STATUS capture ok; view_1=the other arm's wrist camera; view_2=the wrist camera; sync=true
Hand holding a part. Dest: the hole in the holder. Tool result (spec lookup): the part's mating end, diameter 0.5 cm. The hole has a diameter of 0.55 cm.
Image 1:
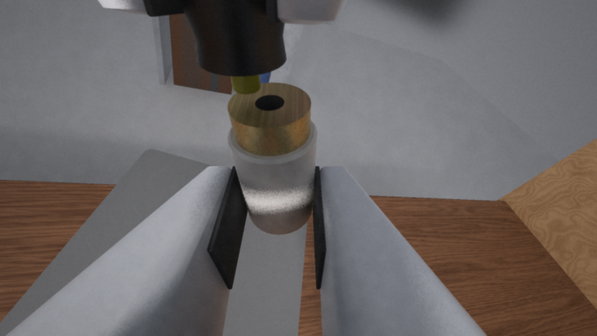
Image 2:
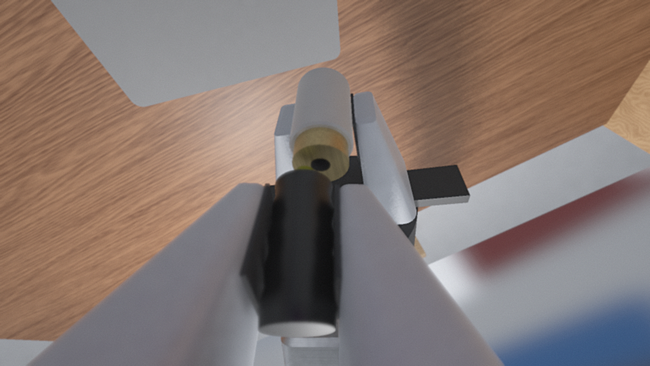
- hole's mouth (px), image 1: x=269, y=102
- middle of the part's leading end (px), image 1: x=246, y=87
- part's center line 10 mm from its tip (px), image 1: x=239, y=26
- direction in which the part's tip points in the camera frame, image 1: [-0.04, 0.71, 0.71]
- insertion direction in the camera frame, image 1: [0.00, 0.69, 0.72]
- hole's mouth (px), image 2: x=320, y=165
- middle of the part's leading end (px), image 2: x=304, y=171
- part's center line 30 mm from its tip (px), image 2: x=299, y=290
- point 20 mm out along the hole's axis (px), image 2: x=317, y=232
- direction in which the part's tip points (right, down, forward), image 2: [-0.02, -0.77, 0.64]
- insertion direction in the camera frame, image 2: [0.02, -0.79, 0.62]
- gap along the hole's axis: 2.5 mm
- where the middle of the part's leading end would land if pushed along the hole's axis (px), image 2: x=305, y=164
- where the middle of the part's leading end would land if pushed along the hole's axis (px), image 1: x=249, y=99

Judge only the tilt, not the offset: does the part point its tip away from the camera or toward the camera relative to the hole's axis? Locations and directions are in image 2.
away

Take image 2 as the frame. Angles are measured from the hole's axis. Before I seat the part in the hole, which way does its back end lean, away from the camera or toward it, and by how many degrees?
Toward the camera, by 1.7 degrees.

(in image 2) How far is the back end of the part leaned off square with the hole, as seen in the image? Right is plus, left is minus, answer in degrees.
2.0°

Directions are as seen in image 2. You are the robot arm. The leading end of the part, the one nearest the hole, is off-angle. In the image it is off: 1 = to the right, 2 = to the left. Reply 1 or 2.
2

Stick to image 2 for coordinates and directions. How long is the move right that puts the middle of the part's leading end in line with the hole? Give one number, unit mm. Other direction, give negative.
4.1

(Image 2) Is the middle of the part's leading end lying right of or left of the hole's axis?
left
